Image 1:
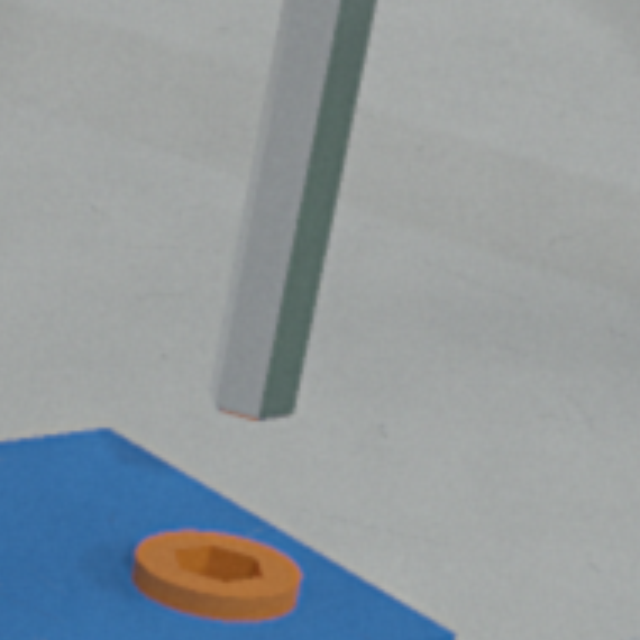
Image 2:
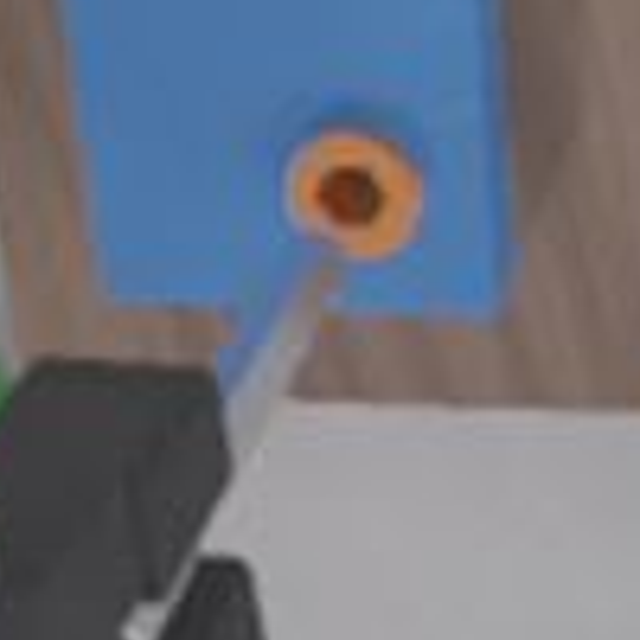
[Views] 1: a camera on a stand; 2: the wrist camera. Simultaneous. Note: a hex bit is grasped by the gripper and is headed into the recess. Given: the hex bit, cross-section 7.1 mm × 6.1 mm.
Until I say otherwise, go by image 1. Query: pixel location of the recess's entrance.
[218, 563]

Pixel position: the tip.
[250, 407]

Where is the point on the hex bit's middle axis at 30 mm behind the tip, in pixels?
[322, 39]

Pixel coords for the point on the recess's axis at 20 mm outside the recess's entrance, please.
[262, 331]

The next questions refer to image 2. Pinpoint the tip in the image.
[317, 256]

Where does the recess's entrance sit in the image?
[350, 196]

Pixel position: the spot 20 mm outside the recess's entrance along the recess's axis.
[296, 289]

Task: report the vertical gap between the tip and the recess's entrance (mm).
14 mm

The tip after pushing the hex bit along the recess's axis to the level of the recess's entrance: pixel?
[353, 196]

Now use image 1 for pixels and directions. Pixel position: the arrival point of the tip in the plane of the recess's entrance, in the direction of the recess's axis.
[220, 562]

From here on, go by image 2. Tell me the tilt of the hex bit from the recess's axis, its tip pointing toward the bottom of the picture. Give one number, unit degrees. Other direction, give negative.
0

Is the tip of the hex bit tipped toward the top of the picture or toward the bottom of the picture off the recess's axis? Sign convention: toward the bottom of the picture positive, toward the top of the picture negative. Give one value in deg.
0
